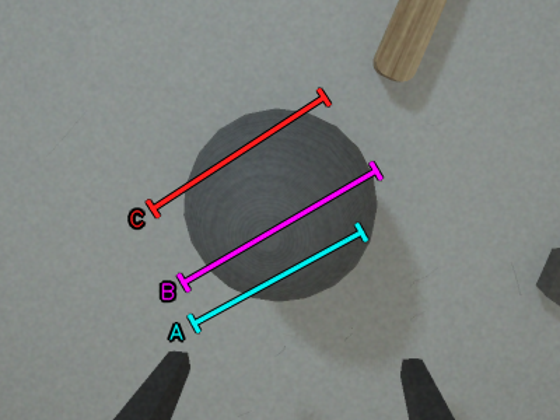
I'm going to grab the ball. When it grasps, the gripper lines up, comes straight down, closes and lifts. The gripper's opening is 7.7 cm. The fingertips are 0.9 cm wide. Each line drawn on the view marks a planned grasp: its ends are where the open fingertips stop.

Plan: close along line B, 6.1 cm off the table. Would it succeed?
No
